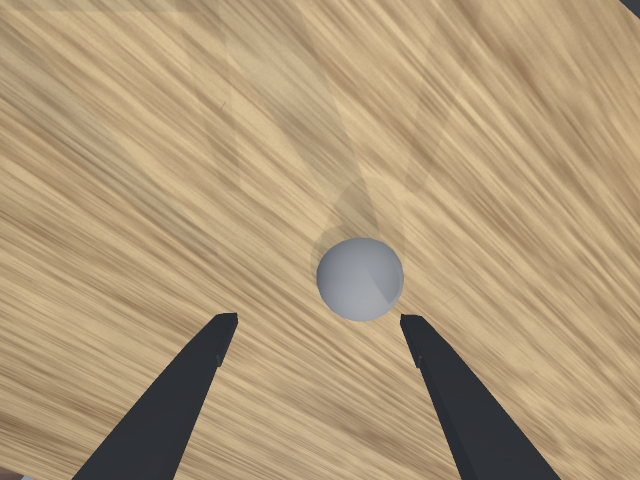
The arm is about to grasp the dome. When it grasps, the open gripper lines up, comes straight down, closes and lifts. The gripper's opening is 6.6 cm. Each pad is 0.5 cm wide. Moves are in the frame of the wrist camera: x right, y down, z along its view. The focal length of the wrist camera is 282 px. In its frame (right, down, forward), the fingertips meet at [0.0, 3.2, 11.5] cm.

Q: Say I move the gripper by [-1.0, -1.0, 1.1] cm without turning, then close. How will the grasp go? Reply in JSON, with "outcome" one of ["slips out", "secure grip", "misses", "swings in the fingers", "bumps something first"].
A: {"outcome": "bumps something first"}
